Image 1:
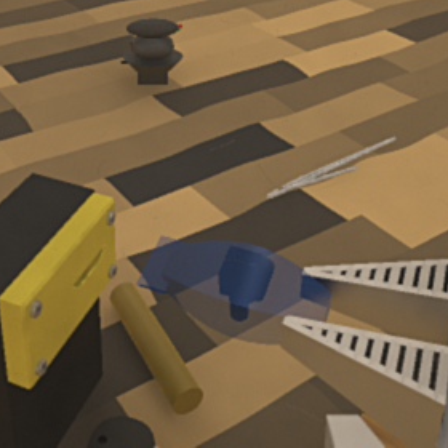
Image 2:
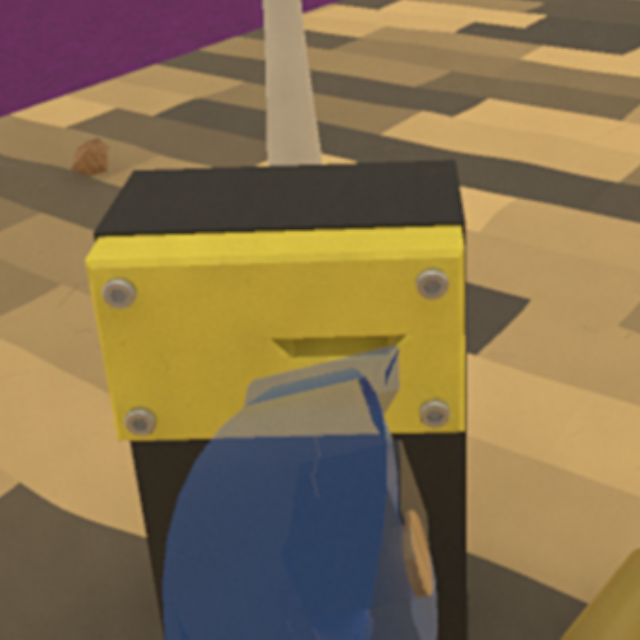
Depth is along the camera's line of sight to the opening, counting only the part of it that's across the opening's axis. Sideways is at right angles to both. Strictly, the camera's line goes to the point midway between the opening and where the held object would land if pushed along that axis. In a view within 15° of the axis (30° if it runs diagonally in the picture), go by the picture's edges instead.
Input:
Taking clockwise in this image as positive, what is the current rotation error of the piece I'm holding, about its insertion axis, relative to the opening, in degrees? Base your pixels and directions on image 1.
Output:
-14°

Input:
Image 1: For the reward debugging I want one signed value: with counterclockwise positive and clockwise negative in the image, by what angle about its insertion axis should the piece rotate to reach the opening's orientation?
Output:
-14°

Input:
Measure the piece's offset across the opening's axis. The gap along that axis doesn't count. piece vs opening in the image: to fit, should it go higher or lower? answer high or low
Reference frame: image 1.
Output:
low

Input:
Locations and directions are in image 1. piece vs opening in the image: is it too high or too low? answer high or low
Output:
high

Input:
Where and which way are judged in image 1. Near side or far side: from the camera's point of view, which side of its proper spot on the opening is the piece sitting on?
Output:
Near side

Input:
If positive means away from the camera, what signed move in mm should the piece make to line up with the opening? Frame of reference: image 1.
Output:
+8.3 mm
